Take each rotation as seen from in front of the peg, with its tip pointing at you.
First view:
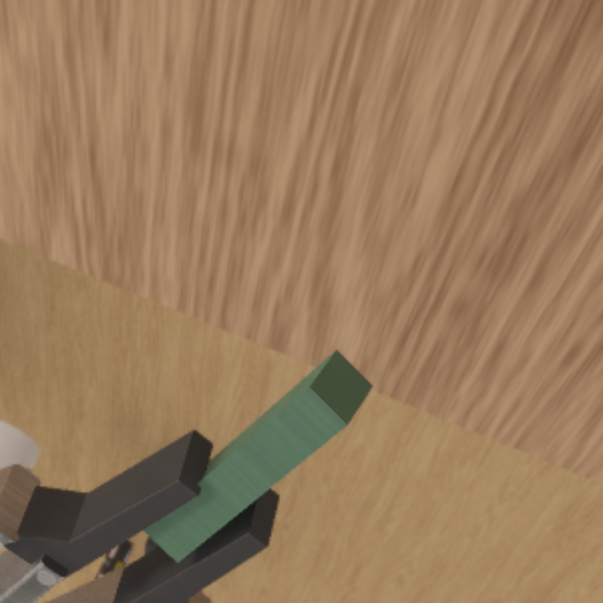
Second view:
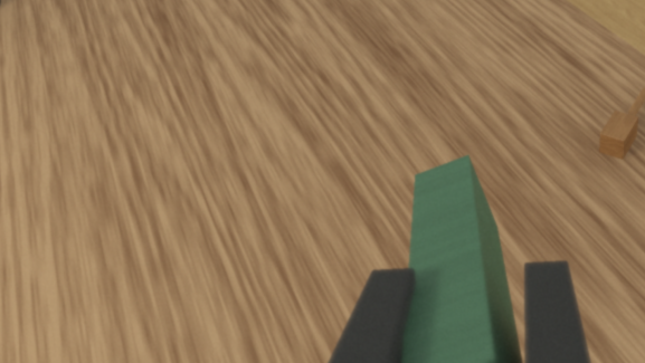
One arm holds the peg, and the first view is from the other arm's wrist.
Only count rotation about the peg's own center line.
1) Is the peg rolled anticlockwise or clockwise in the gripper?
Clockwise
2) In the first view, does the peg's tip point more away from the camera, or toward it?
Toward
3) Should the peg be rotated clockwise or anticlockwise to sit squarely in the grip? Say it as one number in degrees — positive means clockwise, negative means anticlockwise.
-16
